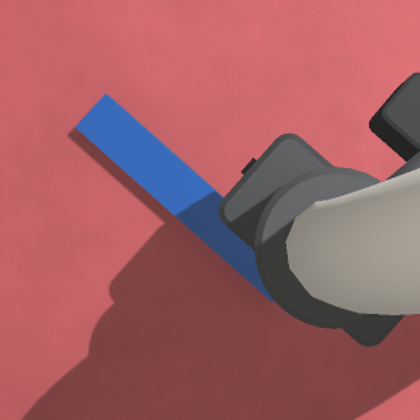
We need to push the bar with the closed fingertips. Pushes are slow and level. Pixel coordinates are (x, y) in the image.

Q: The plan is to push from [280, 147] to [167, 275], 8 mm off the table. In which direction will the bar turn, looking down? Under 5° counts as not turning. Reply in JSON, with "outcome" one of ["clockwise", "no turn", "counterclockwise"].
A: {"outcome": "clockwise"}
